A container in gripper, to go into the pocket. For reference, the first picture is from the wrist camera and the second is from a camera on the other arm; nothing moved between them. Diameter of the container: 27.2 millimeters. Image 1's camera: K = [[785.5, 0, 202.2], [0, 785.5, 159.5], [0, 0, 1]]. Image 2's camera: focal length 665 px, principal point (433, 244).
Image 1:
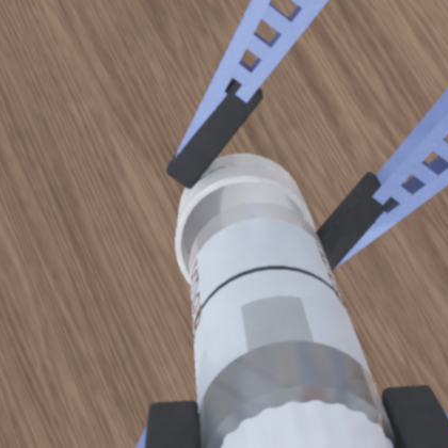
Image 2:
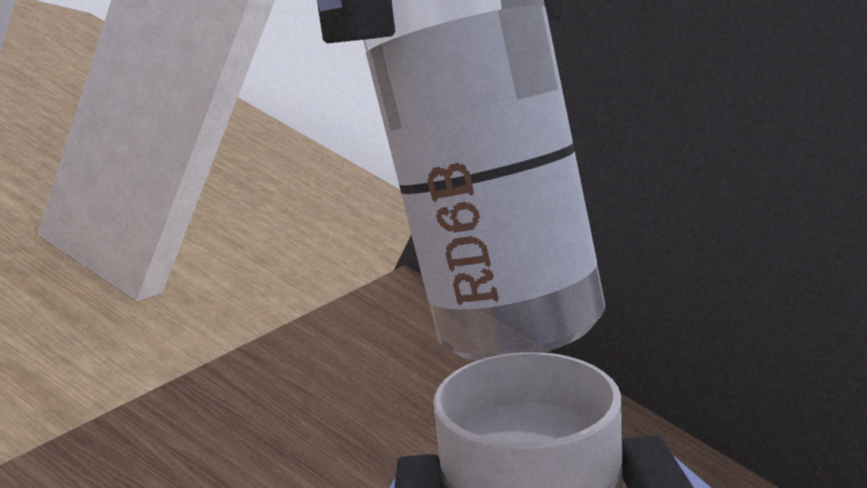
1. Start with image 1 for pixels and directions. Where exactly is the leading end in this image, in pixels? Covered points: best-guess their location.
(254, 257)
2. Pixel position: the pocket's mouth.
(246, 244)
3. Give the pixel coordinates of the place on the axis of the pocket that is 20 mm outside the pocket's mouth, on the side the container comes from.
(250, 278)
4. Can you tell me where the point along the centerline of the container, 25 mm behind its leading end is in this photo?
(270, 328)
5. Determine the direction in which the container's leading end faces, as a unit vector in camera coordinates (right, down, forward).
[-0.05, -0.39, 0.92]
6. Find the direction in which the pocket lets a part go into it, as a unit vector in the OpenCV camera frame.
[0.01, -0.23, 0.97]
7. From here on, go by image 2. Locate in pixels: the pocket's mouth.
(525, 392)
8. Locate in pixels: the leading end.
(522, 330)
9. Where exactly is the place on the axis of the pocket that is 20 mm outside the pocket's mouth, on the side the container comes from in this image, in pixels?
(518, 282)
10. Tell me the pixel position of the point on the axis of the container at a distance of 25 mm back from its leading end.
(488, 180)
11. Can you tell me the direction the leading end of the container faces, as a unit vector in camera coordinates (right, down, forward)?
[0.24, 0.96, 0.18]
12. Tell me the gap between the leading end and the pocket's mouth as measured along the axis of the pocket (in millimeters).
12.4
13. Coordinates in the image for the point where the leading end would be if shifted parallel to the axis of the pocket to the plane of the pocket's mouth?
(526, 398)
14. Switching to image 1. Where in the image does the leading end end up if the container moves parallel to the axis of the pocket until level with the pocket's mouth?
(251, 237)
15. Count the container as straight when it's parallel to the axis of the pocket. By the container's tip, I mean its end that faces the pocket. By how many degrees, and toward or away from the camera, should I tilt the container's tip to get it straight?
10 degrees, away from the camera.
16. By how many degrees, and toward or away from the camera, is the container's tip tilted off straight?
10 degrees, toward the camera.
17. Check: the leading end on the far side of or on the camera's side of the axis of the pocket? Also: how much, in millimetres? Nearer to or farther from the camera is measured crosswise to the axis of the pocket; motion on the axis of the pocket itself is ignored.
1.4 mm to the camera's side
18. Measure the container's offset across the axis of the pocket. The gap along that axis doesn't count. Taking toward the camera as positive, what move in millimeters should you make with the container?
-1.4 mm
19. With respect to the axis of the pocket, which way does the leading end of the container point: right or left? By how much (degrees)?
1° left
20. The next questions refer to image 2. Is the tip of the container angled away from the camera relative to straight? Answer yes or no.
no
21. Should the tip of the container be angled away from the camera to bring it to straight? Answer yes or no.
yes
